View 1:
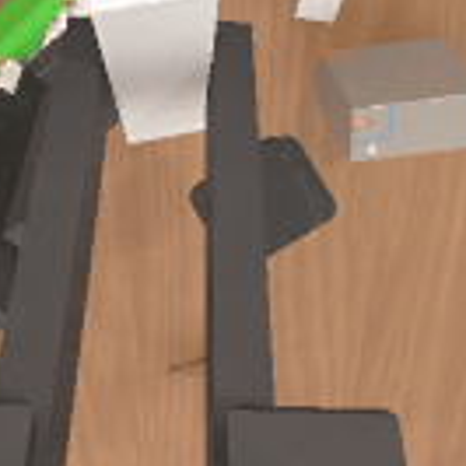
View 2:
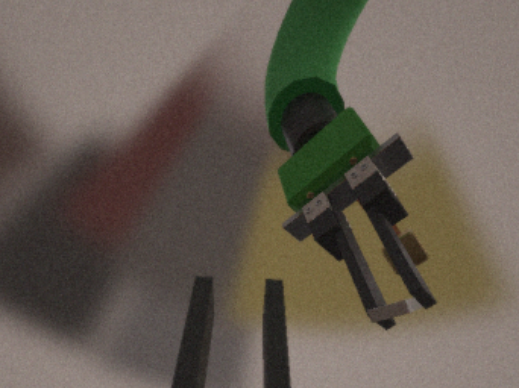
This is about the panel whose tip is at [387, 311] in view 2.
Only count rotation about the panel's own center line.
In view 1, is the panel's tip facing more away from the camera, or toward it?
away
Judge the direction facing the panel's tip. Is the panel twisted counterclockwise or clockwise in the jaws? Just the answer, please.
clockwise
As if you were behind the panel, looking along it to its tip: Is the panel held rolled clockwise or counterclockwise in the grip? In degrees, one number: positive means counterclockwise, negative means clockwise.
13
